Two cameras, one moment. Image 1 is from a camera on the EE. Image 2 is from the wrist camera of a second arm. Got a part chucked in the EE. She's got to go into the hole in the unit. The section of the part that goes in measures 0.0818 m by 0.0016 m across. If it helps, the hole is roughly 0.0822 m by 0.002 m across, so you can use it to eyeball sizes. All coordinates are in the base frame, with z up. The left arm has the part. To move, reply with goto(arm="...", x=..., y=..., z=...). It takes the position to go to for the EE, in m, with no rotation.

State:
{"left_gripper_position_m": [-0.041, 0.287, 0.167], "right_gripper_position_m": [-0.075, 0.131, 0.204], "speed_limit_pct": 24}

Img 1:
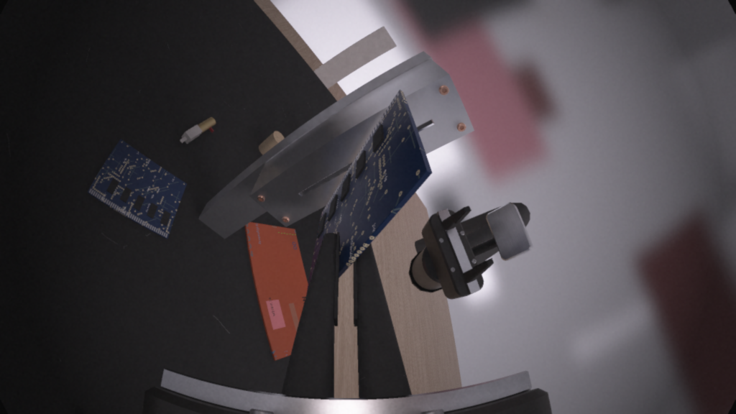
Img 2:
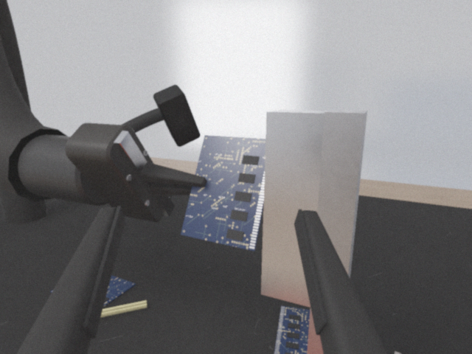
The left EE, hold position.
goto(arm="left", x=-0.041, y=0.287, z=0.167)

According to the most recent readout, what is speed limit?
24%
